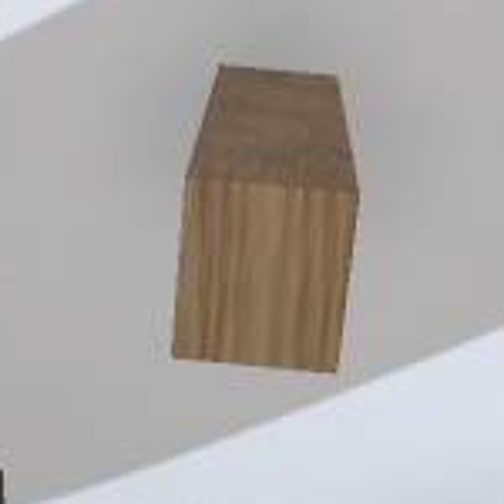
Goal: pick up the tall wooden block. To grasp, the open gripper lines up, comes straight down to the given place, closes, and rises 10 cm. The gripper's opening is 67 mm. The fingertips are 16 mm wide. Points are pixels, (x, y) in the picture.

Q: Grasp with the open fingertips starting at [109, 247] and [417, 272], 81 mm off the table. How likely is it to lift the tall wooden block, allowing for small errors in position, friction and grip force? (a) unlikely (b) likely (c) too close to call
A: b
